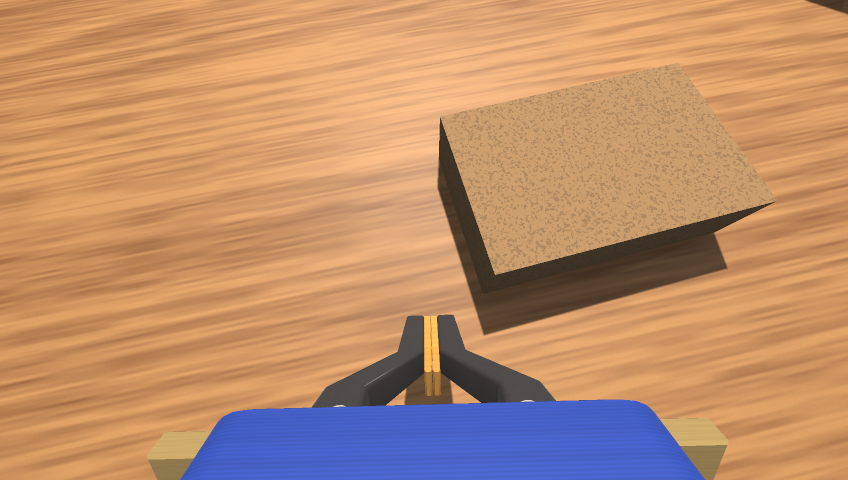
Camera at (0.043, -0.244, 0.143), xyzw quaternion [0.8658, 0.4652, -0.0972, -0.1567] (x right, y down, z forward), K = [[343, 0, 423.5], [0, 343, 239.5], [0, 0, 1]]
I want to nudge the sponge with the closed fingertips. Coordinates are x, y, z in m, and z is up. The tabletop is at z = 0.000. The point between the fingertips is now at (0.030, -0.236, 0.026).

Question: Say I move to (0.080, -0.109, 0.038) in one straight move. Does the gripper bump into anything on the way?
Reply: No
